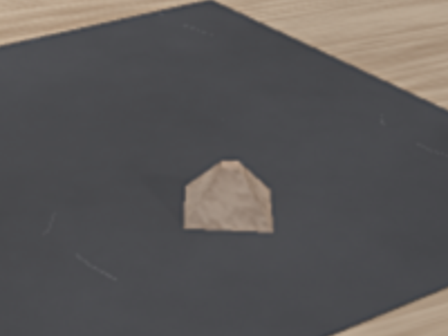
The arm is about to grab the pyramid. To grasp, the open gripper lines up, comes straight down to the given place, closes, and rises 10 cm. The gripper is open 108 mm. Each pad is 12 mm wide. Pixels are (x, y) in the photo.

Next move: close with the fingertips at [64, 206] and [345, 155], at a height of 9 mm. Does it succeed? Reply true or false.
false
